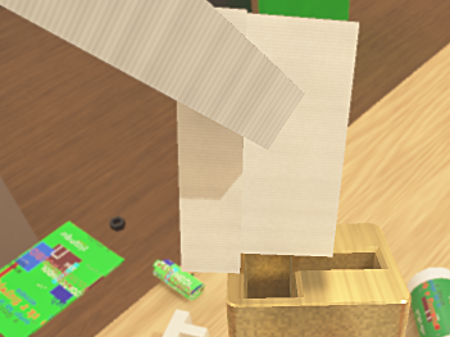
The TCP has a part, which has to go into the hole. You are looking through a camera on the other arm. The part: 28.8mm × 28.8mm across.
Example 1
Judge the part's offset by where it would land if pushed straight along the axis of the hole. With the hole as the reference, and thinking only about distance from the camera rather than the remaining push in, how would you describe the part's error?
Closer to the camera than the target
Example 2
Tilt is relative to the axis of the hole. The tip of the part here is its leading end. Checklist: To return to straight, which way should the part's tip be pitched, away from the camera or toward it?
The tip should be pitched 8° away from the camera.
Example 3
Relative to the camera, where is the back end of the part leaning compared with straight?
Away from the camera
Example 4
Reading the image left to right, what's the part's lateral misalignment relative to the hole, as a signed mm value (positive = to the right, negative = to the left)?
-11 mm
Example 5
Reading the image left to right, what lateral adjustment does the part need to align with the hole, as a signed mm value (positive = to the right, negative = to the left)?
+11 mm
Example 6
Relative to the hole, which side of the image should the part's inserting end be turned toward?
Right
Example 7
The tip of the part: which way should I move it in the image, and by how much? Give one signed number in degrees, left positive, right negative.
-3°
